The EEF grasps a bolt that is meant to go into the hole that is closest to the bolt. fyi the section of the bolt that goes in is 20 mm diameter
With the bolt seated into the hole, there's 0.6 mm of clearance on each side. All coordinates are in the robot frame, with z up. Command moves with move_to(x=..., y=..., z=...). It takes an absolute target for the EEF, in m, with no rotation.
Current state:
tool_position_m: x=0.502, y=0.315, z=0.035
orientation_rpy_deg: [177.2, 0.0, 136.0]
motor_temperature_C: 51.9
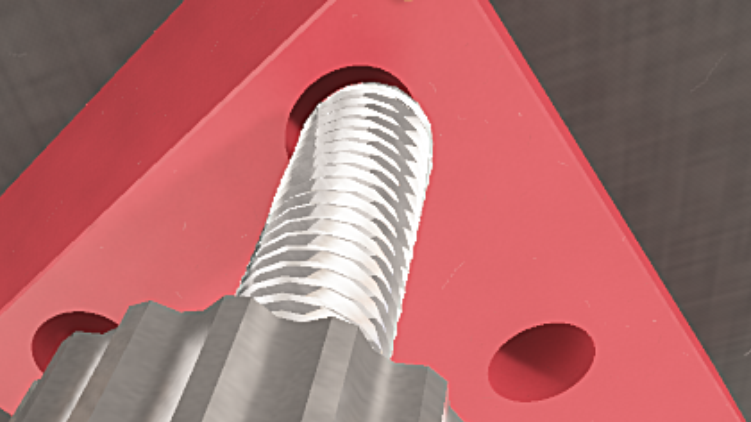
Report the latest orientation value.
[177.2, 0.0, 136.0]

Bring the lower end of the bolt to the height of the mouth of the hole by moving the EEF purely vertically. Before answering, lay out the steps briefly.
Now at x=0.502, y=0.315, z=0.035
Move by x=0.000, y=0.000, z=-0.011
x: 0.502 + 0.000 = 0.502
y: 0.315 + 0.000 = 0.315
z: 0.035 - 0.011 = 0.024
Final answer: move_to(x=0.502, y=0.315, z=0.024)
